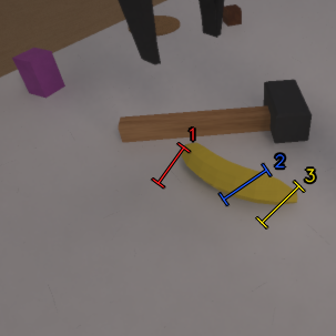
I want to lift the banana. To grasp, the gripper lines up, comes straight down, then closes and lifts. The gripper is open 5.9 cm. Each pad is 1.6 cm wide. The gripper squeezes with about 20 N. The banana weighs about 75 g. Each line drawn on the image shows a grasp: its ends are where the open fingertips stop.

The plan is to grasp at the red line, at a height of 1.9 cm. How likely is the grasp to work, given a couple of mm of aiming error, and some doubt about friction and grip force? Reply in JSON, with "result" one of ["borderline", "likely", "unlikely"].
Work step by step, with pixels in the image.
Open fingertips: [158, 183] and [183, 147]
Way in: a finger hits the banana at [190, 145].
Answer: {"result": "unlikely"}
